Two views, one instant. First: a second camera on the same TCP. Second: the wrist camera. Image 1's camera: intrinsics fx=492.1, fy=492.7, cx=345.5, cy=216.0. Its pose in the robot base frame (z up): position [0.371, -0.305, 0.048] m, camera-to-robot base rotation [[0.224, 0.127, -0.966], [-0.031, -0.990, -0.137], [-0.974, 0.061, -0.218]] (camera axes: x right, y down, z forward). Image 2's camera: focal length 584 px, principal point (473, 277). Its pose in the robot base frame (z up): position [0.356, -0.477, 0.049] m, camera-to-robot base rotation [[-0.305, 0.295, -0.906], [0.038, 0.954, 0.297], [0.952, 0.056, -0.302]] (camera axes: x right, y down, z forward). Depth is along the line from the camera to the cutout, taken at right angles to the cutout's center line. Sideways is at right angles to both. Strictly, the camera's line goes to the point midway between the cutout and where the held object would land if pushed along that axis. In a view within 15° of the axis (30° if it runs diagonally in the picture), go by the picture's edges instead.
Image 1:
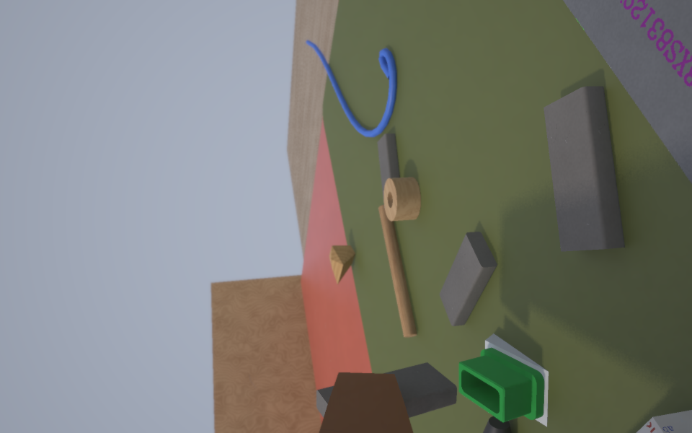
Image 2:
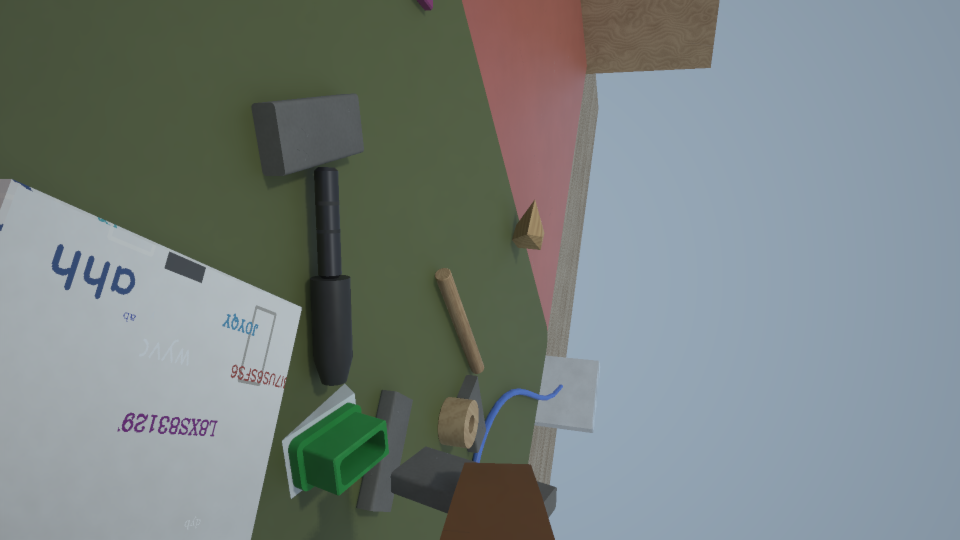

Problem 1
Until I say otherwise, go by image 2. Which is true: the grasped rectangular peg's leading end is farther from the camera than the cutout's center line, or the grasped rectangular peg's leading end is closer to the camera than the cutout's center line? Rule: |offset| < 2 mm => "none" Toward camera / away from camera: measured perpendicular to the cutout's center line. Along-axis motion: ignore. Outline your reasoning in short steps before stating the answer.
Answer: Image 2: leading end at (409, 468), cutout at (363, 456)
Image 1: leading end at (440, 382), cutout at (479, 390)
Let g be the gap along the axis, d the offset away from image 2's camera, and s the offset downward in image 2
s ≈ -0.9 mm
In image 2 it looks 13.0 mm out along the axis: 0.82 g + 0.58 d = 13.0
In image 1 it looks -5.7 mm across the axis (down is positive): -0.97 d - 0.25 s = -5.7
Solving: g = 11.5 mm, d = 6.1 mm
=> Farther
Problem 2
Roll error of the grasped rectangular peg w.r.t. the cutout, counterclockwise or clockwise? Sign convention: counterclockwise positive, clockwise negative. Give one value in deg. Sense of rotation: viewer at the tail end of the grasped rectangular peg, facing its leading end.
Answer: -5
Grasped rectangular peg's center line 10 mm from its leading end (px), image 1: (414, 389)
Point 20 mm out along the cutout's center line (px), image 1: (427, 406)
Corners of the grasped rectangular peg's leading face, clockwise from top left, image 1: (426, 361), (457, 386), (456, 405), (425, 378)
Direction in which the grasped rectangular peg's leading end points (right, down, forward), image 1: [0.90, -0.09, 0.42]
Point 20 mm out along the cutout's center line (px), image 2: (423, 477)
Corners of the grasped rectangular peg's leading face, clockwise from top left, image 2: (390, 472), (427, 445), (427, 465), (391, 494)
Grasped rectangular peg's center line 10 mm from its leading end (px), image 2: (440, 479)
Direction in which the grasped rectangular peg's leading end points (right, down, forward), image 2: [-0.87, -0.12, 0.49]
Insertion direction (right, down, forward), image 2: [-0.86, -0.12, 0.49]
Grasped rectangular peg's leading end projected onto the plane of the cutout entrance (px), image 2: (376, 457)
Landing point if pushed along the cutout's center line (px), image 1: (469, 374)
